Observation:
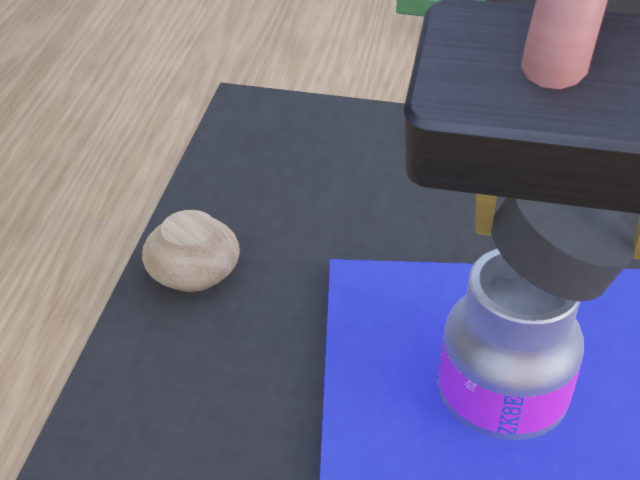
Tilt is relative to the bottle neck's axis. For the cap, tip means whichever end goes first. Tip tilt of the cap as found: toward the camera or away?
As found, the tip is tilted 7° toward the camera.

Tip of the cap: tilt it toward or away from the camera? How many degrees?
Away, 7°

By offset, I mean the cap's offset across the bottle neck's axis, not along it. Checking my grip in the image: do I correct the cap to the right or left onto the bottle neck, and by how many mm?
Left, 5.9 mm

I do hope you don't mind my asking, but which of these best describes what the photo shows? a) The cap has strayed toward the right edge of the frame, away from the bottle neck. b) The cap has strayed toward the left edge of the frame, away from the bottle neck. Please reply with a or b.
a

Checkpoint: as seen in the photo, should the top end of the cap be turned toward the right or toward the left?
left
